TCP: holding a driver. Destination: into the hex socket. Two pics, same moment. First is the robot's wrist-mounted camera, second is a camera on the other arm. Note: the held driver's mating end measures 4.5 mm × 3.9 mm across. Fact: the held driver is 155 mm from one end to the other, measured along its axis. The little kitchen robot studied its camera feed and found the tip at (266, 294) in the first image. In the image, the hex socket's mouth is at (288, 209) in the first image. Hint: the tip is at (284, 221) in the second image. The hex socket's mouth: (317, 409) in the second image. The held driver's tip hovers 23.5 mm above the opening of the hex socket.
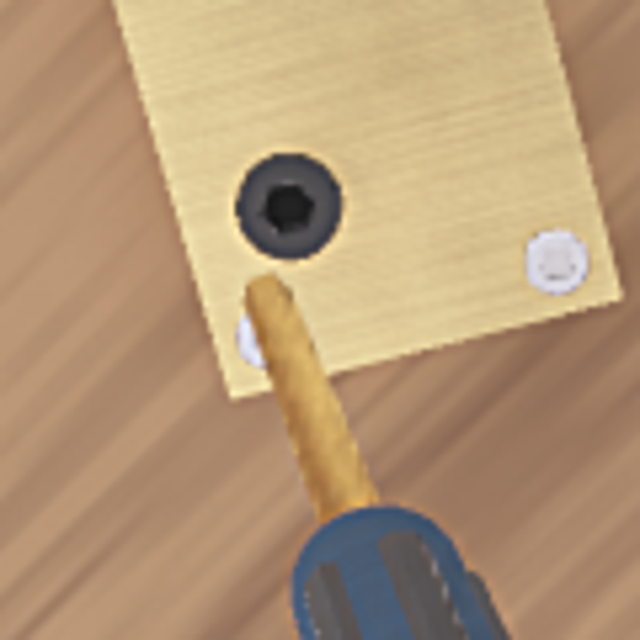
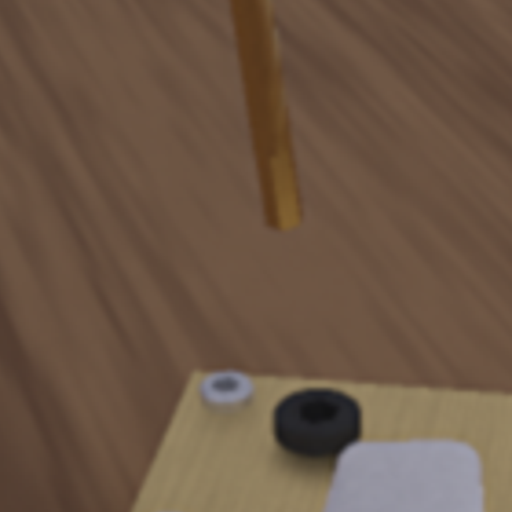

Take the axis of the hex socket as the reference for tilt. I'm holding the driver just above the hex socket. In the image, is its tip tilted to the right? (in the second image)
Yes
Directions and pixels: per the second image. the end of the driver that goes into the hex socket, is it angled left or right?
right
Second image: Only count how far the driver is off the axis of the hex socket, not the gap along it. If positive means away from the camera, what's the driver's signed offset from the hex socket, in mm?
+3.0 mm
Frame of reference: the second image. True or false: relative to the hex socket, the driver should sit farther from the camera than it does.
False
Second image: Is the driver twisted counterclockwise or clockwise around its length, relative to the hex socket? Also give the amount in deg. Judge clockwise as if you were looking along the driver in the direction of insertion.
2 degrees counterclockwise
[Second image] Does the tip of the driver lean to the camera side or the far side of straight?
It leans to the far side, by 5°.
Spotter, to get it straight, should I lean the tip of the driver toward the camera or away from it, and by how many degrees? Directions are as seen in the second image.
Toward the camera, 5°
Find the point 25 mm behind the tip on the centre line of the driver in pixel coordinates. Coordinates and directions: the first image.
(293, 365)
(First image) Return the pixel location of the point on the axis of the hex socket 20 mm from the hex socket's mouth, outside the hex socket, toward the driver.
(281, 245)
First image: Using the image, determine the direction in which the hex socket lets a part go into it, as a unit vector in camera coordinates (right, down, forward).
[0.05, -0.33, 0.94]
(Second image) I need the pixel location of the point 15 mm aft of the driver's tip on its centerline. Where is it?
(267, 107)
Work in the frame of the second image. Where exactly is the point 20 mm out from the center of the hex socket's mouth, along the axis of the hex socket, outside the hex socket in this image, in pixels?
(311, 260)
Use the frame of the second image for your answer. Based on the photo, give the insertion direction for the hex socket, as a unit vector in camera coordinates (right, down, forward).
[0.01, 0.84, 0.54]
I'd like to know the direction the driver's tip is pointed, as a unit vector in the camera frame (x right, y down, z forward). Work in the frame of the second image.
[0.10, 0.78, 0.62]
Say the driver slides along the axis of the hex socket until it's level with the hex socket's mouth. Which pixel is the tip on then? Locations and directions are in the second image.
(292, 397)
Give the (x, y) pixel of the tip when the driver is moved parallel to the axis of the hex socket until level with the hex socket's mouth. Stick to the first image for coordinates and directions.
(275, 248)
